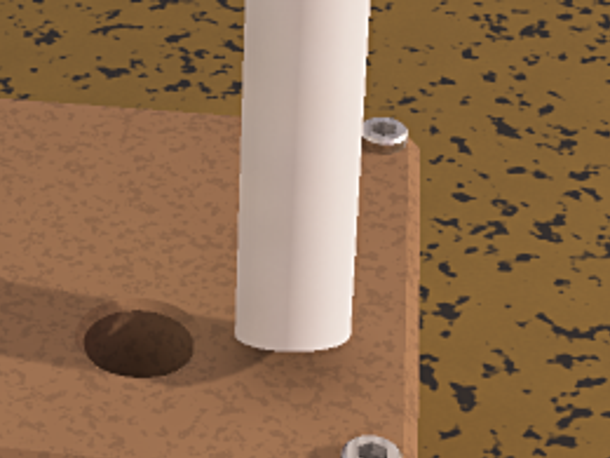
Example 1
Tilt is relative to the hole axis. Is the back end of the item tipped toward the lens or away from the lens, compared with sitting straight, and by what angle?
Away from the lens, 20°
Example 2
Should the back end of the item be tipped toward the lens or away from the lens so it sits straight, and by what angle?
Toward the lens, 20°
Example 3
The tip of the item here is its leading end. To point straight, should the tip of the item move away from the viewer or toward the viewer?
away
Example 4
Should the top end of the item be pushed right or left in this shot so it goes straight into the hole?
Right.
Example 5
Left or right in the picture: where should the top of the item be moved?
Right
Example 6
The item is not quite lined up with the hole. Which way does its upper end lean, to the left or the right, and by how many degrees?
To the left, 5°
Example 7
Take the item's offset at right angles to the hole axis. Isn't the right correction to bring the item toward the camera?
No
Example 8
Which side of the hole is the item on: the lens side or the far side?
the lens side
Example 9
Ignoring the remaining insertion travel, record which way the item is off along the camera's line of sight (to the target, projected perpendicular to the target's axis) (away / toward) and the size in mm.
Toward, 1.8 mm
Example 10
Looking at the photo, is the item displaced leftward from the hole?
No
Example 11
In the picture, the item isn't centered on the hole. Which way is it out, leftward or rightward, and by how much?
Rightward, 17.9 mm
